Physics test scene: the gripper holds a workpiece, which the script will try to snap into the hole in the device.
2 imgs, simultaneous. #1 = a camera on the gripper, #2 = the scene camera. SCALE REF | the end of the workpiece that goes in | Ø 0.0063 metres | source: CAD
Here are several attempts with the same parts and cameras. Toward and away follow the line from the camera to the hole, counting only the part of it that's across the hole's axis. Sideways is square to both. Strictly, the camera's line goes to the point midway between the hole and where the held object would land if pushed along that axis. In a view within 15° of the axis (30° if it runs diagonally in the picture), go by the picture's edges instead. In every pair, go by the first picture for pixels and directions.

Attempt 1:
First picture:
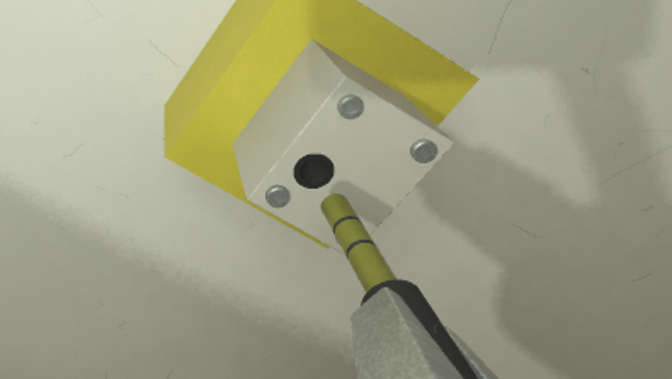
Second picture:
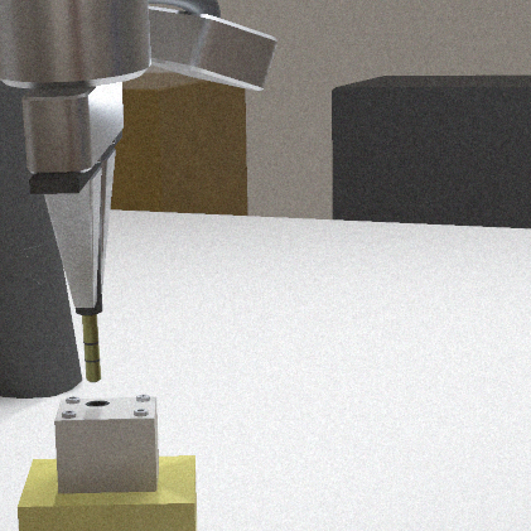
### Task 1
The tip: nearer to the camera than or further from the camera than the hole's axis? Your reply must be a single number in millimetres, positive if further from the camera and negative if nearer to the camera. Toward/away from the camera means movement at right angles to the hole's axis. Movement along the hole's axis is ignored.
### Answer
2.8
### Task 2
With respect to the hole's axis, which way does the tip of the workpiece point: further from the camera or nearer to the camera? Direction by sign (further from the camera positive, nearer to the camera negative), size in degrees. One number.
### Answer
-5
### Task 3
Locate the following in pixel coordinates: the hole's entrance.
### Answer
(313, 171)

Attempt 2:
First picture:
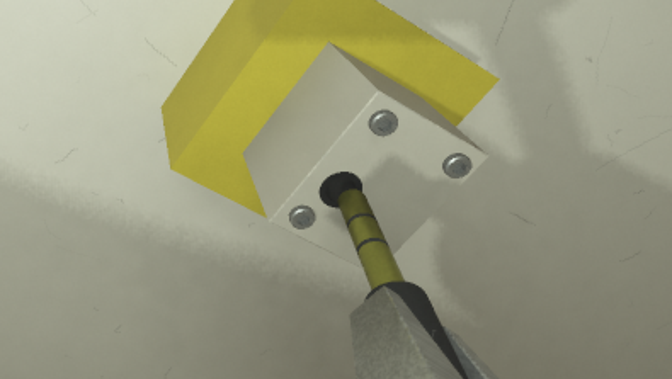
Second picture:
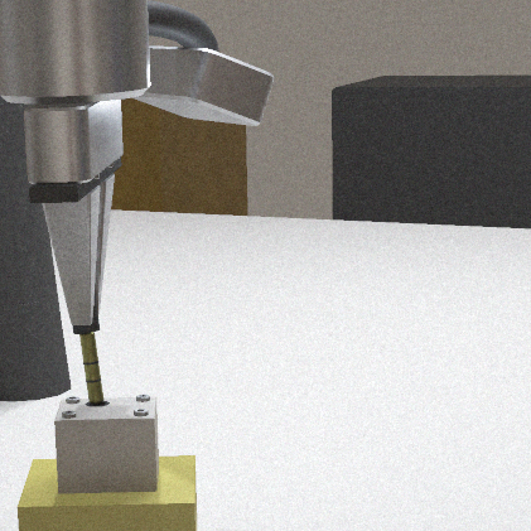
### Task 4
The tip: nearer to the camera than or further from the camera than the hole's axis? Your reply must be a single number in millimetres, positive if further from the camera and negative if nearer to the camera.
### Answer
2.2
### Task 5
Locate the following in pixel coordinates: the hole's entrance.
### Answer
(340, 190)

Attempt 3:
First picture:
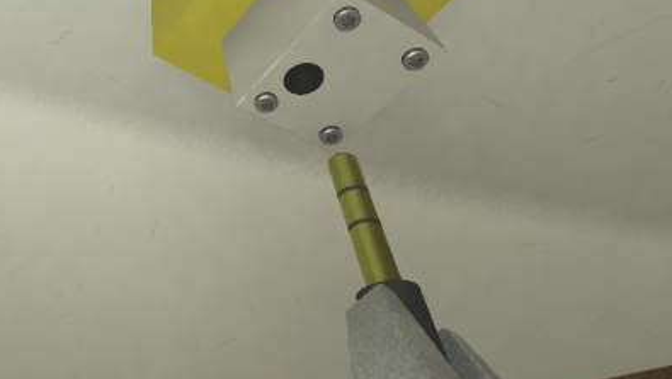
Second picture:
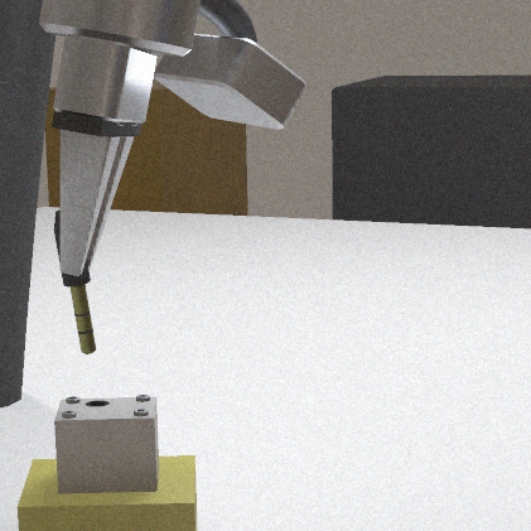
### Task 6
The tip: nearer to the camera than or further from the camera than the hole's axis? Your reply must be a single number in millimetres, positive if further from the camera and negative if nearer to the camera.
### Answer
5.4
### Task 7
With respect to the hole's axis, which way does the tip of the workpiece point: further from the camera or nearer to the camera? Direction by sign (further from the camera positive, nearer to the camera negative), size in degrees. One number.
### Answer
-8
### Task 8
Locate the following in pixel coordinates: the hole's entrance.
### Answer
(303, 79)

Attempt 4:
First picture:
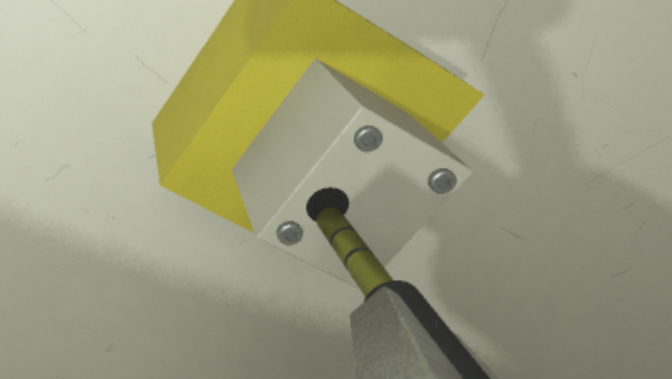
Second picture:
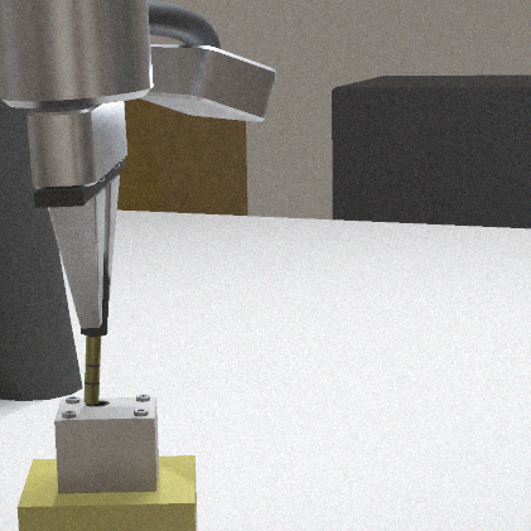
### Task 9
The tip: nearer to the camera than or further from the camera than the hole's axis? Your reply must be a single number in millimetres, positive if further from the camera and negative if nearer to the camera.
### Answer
2.8
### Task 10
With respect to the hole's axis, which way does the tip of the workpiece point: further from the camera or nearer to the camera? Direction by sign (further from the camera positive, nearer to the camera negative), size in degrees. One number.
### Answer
3
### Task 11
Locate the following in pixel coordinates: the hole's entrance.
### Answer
(327, 205)

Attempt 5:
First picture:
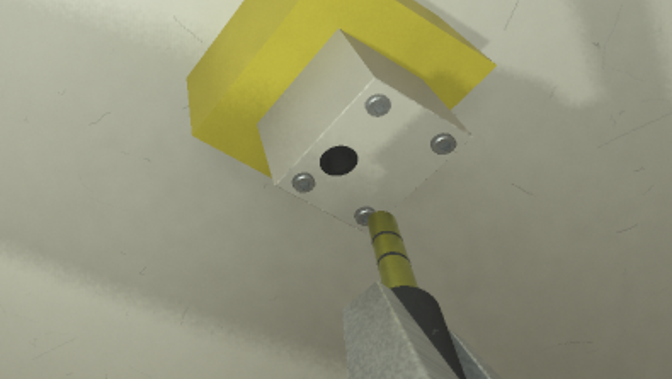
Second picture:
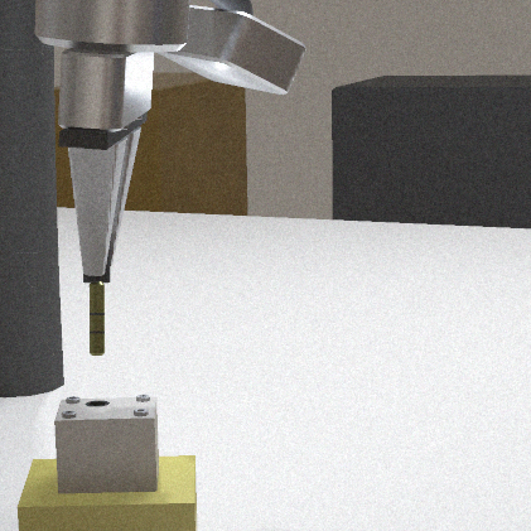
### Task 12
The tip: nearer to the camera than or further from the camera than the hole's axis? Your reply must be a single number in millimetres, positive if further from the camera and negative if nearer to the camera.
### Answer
2.7
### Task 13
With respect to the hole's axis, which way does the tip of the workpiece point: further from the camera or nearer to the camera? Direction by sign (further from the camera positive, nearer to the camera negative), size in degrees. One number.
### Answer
14
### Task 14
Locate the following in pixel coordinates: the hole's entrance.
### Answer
(338, 161)

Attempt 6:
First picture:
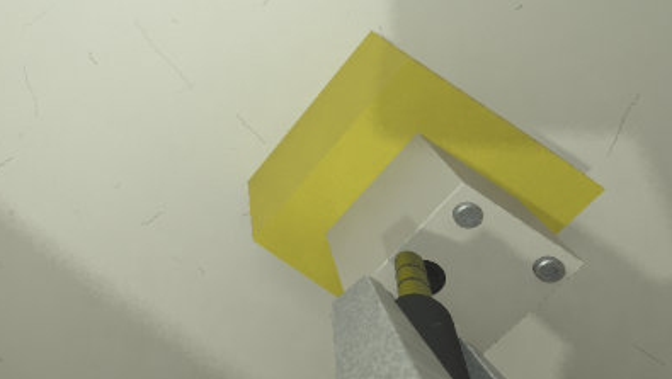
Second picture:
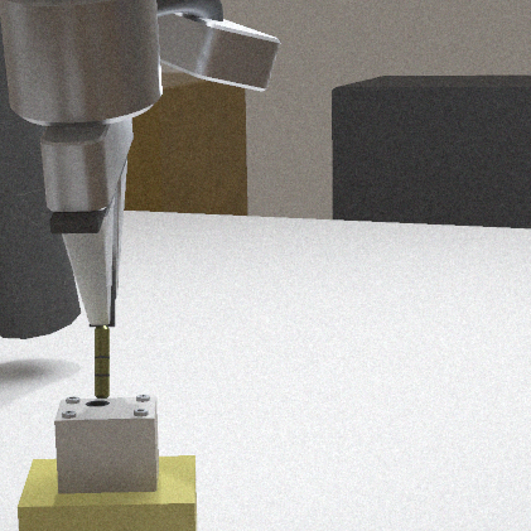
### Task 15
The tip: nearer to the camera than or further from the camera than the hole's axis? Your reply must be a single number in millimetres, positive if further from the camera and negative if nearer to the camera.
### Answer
-5.7
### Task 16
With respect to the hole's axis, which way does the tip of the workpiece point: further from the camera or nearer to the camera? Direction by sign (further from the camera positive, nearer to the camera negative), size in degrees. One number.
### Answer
17
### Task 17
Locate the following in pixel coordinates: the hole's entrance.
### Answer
(422, 278)
